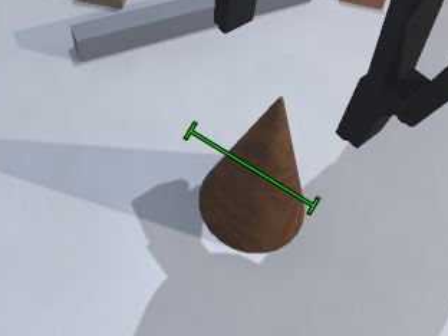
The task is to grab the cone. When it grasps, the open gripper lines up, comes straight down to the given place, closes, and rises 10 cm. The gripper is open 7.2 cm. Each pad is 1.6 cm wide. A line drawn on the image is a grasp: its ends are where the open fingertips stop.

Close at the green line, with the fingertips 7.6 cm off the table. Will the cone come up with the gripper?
No.
